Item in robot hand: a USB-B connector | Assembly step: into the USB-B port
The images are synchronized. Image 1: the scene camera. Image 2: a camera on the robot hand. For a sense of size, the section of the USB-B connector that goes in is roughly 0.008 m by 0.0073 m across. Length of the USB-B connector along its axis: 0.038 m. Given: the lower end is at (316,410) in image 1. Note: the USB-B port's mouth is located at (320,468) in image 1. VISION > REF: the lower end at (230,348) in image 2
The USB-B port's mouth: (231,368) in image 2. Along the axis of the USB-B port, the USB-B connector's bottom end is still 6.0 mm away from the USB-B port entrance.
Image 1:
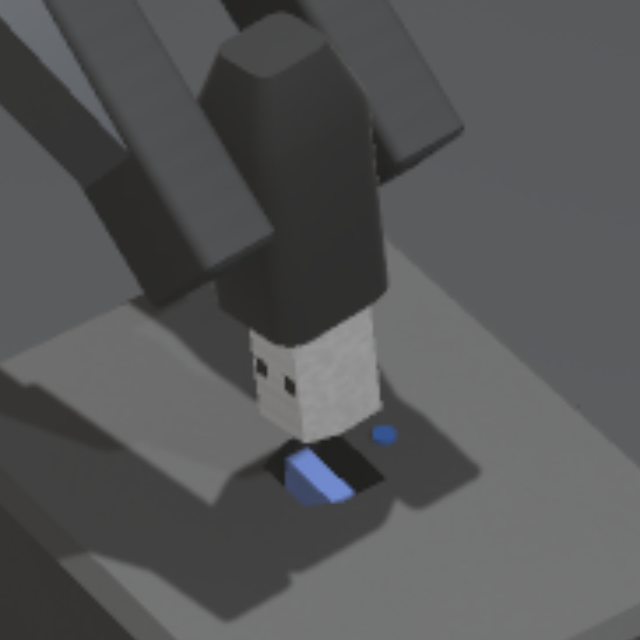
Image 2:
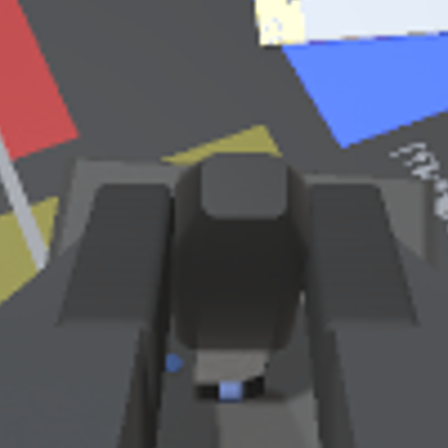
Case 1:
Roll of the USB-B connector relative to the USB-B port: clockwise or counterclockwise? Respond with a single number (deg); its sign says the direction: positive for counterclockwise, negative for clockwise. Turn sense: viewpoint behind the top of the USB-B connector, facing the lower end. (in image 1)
4

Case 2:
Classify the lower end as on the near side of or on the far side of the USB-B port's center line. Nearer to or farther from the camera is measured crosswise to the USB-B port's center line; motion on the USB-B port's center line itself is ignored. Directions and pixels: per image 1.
far side

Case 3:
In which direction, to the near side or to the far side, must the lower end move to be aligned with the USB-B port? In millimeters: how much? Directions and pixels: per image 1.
near side, 0.7 mm

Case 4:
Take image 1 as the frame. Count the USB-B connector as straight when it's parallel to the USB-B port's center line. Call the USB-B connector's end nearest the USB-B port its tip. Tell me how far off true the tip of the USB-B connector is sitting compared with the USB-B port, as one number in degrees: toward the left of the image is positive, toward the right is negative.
-7°

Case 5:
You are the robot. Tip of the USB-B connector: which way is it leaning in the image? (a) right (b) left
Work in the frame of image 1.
a

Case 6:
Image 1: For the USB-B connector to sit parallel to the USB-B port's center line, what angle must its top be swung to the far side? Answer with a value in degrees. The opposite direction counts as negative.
-4

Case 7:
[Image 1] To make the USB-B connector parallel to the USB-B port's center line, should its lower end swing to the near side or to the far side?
far side

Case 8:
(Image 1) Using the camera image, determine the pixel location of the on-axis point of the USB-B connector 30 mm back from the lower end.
(281,121)

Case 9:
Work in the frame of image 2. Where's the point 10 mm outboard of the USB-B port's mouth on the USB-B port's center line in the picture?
(230,322)

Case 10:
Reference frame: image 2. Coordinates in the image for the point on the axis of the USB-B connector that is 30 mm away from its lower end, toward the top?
(240,224)

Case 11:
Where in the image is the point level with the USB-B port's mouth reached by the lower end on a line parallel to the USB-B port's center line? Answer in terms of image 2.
(230,375)

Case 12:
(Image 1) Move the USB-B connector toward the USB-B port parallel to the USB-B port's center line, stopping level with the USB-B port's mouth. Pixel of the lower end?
(314,462)
